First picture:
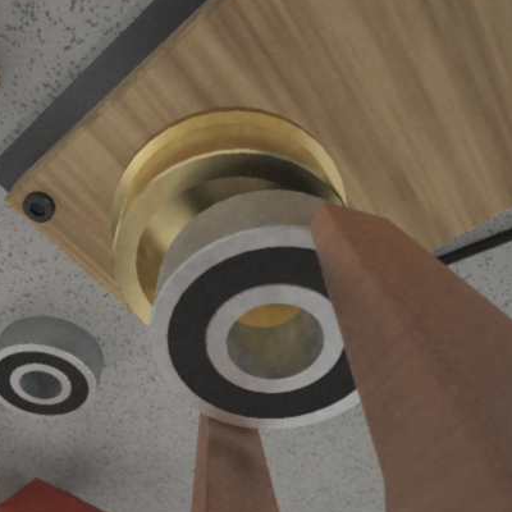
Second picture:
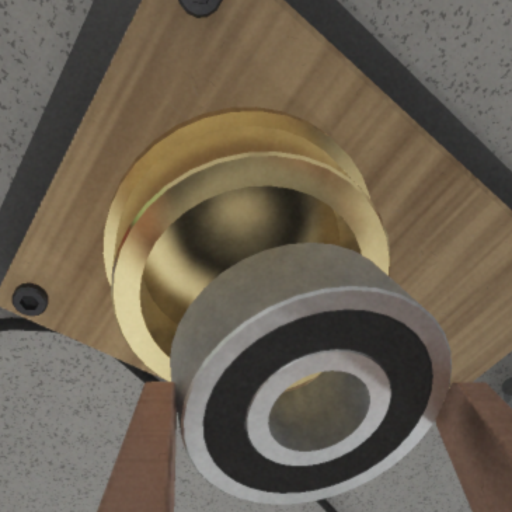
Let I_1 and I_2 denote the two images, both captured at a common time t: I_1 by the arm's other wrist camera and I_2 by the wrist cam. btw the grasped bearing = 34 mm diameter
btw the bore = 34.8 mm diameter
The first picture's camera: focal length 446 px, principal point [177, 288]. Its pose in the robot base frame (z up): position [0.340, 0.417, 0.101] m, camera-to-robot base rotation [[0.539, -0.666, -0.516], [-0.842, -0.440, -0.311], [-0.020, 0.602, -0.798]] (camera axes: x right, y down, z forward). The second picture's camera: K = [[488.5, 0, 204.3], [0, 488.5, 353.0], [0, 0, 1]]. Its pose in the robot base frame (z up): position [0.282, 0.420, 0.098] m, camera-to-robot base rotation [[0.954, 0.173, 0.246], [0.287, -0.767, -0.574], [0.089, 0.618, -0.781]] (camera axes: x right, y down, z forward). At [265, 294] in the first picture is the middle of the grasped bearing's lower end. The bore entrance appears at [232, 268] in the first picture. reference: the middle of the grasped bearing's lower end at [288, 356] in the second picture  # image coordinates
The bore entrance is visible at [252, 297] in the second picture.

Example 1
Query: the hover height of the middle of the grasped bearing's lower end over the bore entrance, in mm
10.8
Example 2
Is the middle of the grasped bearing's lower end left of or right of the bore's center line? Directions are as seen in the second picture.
right
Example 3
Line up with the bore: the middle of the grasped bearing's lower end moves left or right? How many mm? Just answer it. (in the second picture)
2.3 mm left
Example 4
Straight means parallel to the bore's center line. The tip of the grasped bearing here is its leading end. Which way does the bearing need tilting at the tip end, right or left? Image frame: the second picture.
Right
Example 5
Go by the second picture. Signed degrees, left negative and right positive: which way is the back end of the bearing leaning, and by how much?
+6°
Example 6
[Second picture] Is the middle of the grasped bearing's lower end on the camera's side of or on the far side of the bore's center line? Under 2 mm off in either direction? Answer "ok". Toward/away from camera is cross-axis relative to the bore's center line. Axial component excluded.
far side
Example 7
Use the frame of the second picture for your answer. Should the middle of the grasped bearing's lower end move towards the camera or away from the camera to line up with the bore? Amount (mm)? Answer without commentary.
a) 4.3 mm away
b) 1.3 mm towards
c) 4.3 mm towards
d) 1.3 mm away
c
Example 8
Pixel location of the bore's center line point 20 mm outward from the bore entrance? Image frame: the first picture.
[242, 346]
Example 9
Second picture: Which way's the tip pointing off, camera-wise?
Away from the camera.
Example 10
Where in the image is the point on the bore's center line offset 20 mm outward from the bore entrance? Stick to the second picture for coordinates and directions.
[279, 383]
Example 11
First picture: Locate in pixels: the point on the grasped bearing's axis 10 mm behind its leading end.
[272, 332]
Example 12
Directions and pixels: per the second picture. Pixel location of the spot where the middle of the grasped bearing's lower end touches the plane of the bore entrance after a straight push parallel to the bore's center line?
[273, 314]
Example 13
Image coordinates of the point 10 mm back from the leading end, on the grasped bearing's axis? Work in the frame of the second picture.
[312, 401]
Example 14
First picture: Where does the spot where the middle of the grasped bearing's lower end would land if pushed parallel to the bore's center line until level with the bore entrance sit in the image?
[256, 256]
